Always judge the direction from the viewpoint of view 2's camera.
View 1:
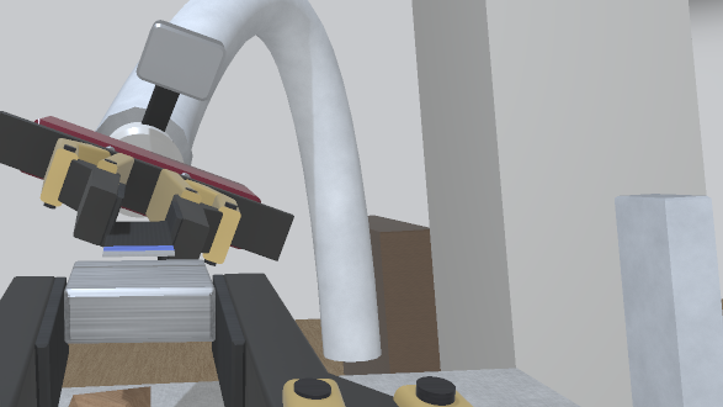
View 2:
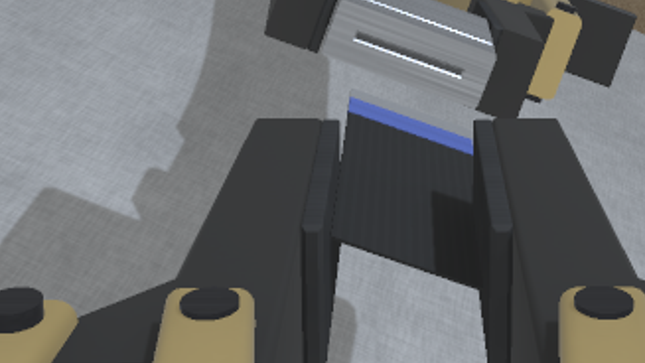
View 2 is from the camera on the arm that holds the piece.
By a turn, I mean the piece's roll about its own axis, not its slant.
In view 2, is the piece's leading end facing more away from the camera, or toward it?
Away
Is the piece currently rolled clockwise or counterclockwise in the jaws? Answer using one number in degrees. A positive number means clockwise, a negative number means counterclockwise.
20
